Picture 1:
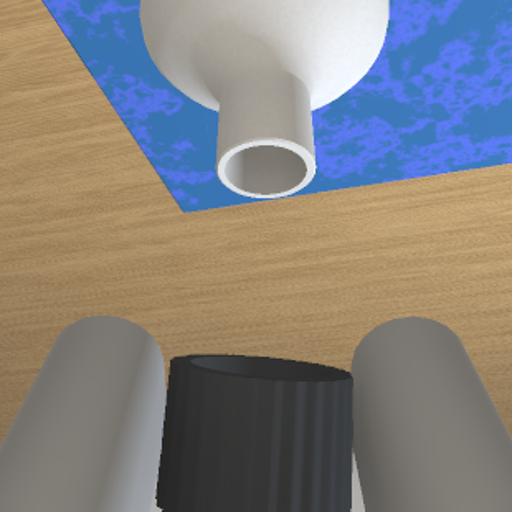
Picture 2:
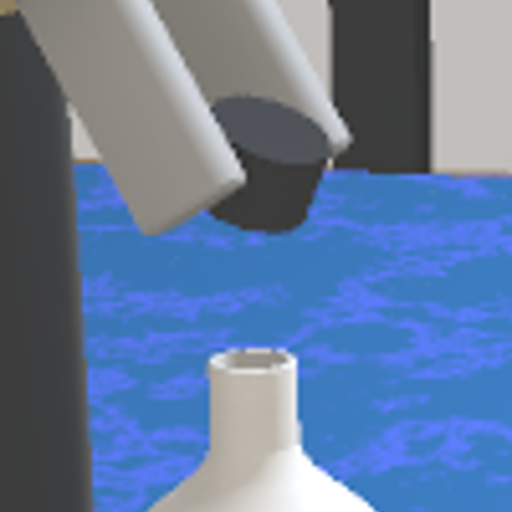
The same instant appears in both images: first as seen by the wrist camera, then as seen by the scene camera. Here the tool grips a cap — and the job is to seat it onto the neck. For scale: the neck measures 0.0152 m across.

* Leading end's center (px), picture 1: (261, 366)
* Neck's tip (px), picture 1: (265, 171)
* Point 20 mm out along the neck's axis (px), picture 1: (267, 296)
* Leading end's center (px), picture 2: (245, 198)
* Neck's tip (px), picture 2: (252, 359)
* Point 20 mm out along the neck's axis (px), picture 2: (249, 247)
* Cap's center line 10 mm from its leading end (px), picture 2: (263, 150)
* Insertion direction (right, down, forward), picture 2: [0.00, 0.98, 0.19]
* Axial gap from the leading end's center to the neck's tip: 28.7 mm
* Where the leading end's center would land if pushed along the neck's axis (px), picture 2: (250, 360)
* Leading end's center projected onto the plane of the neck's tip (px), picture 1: (260, 171)

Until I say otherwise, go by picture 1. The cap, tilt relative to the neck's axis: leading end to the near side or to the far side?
Near side

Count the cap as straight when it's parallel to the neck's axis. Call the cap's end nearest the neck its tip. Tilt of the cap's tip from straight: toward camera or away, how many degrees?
Toward, 25°

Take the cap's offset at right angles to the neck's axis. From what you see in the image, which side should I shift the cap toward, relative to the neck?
The right

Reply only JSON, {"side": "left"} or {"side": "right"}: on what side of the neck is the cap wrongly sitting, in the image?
{"side": "left"}

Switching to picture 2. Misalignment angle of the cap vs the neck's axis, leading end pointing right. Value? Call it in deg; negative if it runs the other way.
-19

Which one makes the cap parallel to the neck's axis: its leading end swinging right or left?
Right
